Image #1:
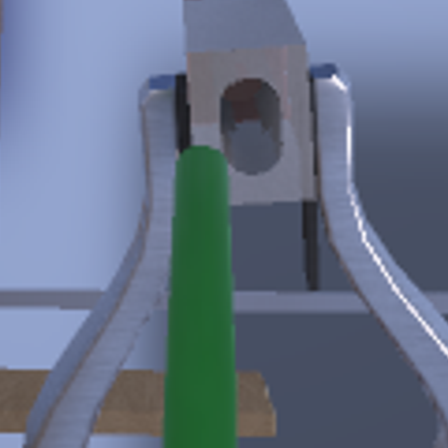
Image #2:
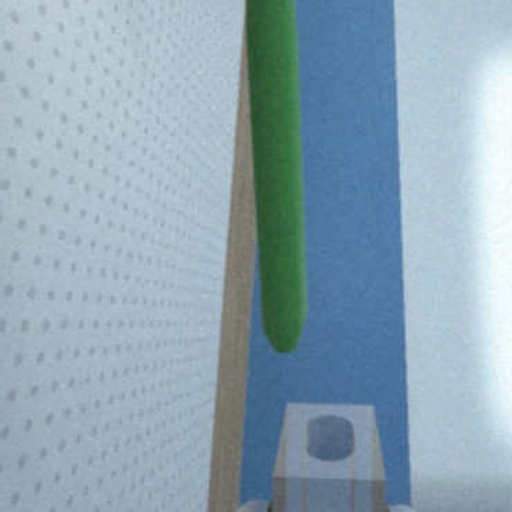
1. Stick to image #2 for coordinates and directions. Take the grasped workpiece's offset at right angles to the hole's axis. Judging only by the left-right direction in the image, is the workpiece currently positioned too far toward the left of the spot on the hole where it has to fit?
Yes
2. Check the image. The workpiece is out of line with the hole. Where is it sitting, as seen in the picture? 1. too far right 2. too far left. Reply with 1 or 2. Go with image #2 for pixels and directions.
2
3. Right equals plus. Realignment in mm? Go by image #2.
7.1 mm
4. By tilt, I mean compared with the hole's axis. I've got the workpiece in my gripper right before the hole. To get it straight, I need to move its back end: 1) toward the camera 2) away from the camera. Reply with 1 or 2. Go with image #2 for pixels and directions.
2
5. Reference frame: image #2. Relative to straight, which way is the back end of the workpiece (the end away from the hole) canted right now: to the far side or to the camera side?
Camera side
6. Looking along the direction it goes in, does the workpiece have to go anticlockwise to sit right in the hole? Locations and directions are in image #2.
Yes
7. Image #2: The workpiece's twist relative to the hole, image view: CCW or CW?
CW
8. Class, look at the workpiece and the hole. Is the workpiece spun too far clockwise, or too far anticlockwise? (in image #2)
clockwise
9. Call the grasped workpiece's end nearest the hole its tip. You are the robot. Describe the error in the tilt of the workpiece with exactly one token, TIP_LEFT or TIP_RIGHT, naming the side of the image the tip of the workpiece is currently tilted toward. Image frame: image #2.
TIP_RIGHT
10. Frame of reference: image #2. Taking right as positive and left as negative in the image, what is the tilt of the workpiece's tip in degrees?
2.7°
